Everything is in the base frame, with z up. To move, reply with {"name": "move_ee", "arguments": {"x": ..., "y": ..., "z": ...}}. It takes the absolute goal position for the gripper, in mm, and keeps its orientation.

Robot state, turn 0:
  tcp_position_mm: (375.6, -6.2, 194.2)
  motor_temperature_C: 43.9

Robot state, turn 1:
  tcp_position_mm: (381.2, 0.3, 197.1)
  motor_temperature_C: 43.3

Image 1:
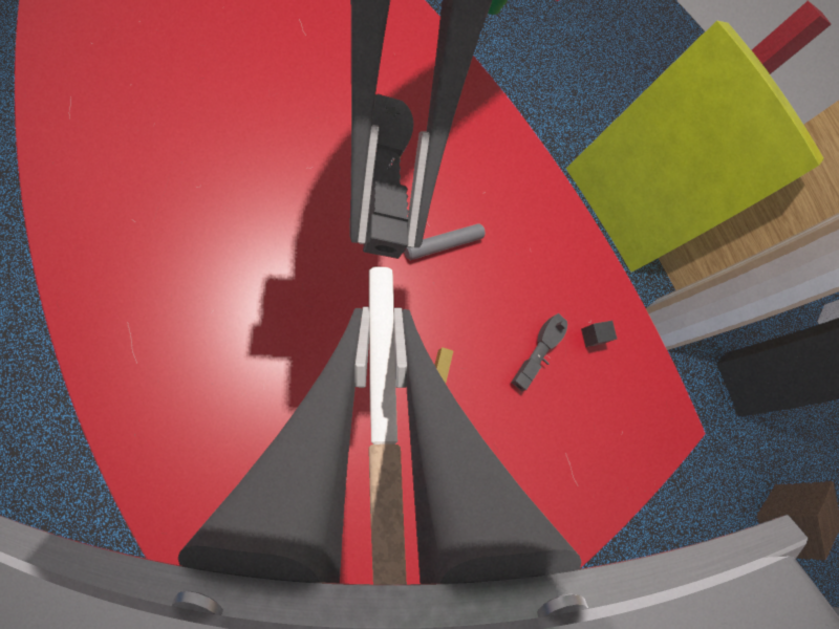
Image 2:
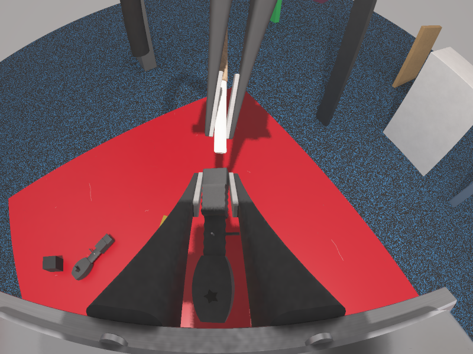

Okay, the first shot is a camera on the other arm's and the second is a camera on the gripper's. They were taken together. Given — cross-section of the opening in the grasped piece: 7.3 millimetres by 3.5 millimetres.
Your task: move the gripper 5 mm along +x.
{"name": "move_ee", "arguments": {"x": 386.2, "y": 0.3, "z": 197.1}}
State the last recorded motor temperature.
43.3 C
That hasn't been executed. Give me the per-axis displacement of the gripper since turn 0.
(5.6, 6.5, 2.9)
